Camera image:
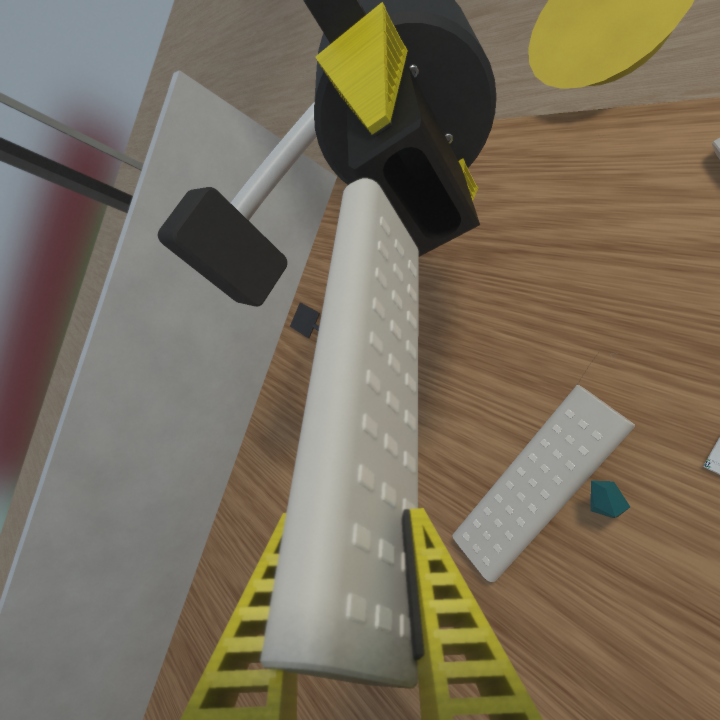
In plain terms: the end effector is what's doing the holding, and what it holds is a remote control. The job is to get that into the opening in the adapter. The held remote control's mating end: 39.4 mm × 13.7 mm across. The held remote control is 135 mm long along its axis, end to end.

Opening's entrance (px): (424, 197)
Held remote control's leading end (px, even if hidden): (382, 225)
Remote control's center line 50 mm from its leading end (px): (374, 329)
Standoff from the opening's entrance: 12 mm
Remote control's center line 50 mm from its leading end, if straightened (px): (393, 328)
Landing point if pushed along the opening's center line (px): (380, 205)
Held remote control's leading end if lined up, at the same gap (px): (428, 216)
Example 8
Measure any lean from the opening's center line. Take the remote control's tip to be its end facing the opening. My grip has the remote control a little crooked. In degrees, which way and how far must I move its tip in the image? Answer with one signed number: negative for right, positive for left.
6°
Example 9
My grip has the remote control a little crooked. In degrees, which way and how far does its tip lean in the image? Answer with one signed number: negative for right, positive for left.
-6°
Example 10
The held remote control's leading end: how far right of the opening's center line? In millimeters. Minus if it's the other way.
-16
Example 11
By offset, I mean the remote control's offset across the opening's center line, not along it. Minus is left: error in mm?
-16 mm
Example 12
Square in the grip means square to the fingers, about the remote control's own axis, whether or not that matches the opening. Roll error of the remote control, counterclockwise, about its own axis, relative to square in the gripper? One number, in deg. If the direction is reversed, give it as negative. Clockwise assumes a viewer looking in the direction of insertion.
31
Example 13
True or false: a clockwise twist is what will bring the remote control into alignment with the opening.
False
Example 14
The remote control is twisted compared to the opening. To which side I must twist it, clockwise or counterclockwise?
Counterclockwise
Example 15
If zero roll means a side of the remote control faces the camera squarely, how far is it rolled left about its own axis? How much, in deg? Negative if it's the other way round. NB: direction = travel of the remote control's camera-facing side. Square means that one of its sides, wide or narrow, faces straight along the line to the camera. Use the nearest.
33
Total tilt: 7°
